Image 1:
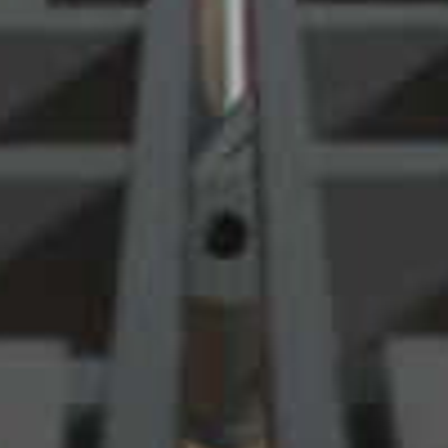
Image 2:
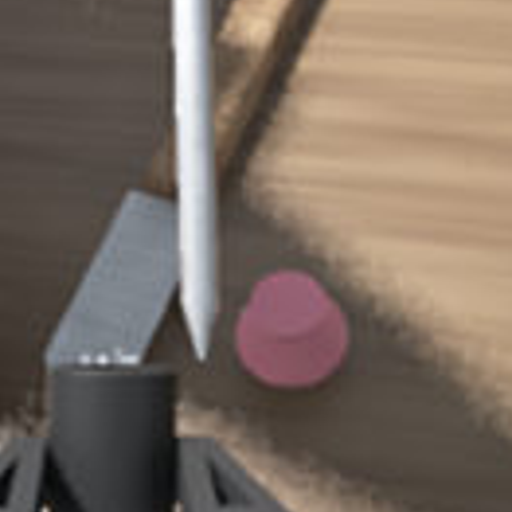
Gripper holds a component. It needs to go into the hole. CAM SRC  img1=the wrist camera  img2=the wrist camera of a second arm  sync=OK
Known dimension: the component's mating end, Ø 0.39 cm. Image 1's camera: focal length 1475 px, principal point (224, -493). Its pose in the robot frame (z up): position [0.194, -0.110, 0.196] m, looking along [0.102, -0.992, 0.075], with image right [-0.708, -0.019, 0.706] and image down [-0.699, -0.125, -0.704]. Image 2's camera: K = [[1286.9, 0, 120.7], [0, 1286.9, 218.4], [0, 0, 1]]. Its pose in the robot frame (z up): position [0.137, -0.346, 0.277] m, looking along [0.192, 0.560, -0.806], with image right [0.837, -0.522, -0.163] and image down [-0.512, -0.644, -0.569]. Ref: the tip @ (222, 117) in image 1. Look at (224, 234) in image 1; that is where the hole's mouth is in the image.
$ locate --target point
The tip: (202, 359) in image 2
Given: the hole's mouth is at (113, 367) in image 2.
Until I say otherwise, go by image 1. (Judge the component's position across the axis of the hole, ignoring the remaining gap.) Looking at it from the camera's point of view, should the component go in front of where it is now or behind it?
front
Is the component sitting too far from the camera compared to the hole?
Yes
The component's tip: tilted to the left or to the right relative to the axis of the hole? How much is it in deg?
1° left
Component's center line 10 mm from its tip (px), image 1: (222, 67)
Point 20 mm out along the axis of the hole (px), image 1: (221, 126)
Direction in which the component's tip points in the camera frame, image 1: [0.00, 0.80, 0.60]
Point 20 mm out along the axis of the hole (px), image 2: (114, 186)
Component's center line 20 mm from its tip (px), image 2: (197, 167)
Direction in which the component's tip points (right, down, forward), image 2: [0.03, 1.00, -0.07]
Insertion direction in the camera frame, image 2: [-0.01, 1.00, -0.05]
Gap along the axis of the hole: 1.5 mm
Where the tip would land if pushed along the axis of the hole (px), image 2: (202, 373)
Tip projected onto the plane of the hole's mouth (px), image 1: (222, 125)
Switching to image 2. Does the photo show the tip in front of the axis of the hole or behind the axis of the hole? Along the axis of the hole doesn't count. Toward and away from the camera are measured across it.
In front
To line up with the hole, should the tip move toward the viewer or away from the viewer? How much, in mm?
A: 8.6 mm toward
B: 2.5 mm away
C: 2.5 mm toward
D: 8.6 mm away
D
